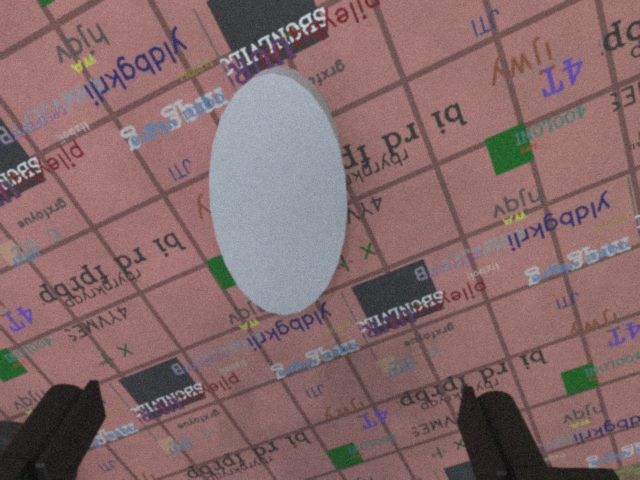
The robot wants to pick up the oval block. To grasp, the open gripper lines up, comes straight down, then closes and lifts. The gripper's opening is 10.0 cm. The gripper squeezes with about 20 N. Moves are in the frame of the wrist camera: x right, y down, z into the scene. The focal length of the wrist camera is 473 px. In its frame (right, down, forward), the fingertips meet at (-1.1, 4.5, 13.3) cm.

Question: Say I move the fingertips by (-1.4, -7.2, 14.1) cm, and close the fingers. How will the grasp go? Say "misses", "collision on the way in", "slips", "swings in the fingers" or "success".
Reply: success
